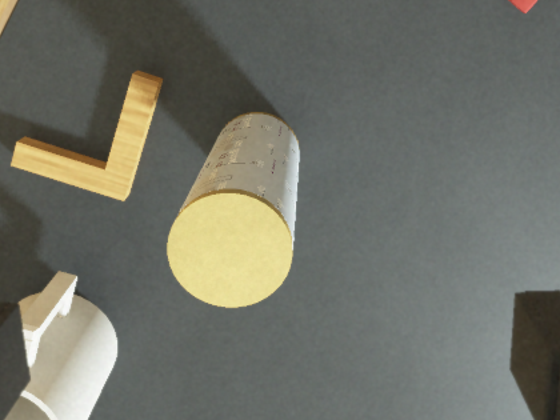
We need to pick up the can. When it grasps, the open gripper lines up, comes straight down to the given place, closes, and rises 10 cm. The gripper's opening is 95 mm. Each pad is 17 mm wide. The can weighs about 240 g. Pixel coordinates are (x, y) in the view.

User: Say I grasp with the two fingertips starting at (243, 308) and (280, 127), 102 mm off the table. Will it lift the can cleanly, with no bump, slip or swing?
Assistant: Yes
